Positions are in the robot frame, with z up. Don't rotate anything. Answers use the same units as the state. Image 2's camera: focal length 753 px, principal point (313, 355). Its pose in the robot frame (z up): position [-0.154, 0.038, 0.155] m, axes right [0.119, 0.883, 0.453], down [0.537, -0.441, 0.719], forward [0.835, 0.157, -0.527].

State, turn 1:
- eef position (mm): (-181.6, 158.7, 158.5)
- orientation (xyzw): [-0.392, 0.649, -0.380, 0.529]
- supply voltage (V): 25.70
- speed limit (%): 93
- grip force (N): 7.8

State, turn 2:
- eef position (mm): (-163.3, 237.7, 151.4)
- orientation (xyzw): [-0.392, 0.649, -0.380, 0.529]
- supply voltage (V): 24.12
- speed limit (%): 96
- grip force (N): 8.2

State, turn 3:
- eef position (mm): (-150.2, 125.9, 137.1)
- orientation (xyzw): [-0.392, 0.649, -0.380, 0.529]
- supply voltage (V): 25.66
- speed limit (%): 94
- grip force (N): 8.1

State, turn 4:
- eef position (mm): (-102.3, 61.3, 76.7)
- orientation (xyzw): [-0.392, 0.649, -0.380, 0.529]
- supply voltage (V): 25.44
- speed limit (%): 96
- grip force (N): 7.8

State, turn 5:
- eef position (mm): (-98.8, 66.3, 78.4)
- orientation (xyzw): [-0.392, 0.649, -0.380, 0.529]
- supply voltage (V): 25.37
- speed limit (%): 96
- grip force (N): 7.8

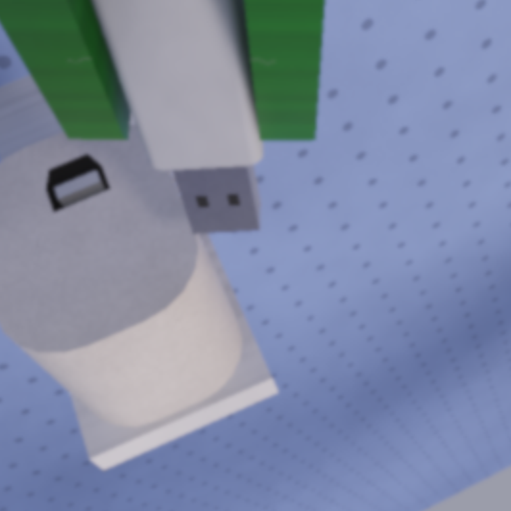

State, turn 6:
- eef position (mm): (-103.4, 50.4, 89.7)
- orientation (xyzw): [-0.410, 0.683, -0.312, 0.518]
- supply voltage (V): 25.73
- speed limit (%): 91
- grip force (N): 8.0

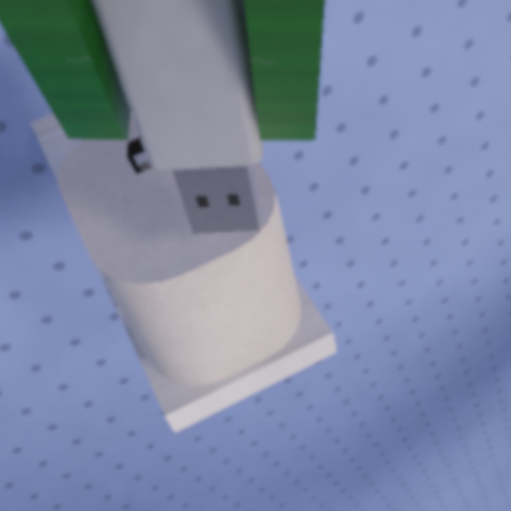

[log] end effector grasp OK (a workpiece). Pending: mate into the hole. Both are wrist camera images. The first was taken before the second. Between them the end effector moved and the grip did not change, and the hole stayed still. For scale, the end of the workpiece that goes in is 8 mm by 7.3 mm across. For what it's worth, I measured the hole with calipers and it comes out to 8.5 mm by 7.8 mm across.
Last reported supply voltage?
25.73 V
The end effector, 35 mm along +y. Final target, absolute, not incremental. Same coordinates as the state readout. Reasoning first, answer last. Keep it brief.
Now at (-103.4, 50.4, 89.7)
Move by (0.0, 35.0, 0.0)
x: -103.4 + 0.0 = -103.4
y: 50.4 + 35.0 = 85.4
z: 89.7 + 0.0 = 89.7
Answer: (-103.4, 85.4, 89.7)
